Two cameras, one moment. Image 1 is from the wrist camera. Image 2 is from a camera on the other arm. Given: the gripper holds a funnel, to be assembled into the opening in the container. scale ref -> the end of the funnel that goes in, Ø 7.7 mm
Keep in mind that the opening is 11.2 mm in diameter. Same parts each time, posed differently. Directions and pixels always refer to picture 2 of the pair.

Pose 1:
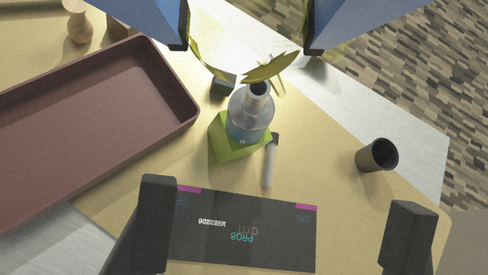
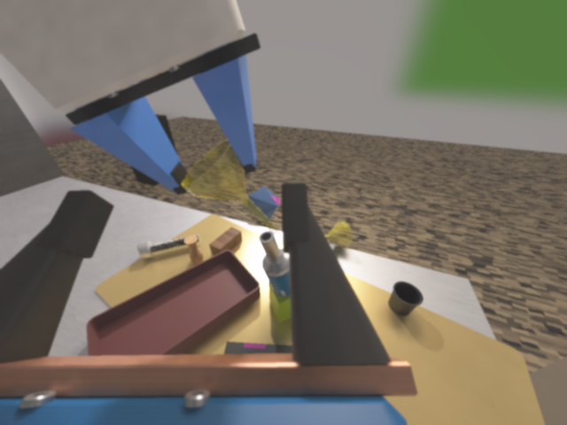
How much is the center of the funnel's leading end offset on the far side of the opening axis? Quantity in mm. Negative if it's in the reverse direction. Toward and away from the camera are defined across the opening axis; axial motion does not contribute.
-10.1
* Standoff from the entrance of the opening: 10.5 mm

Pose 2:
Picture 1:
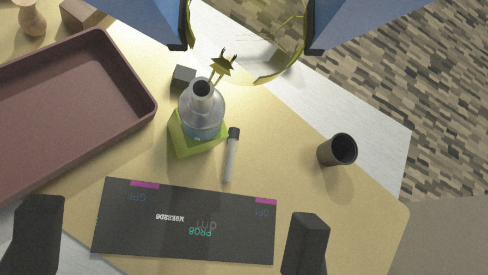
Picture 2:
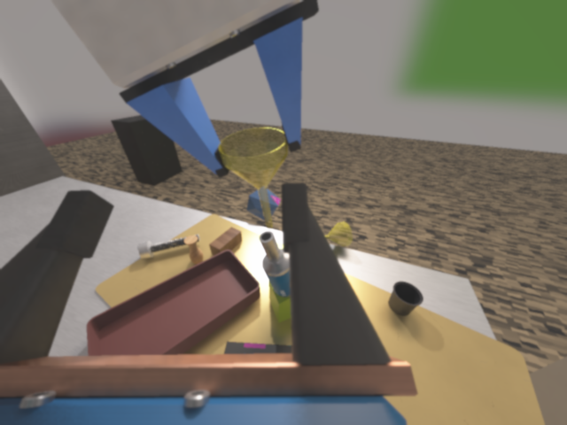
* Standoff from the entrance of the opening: 10.5 mm
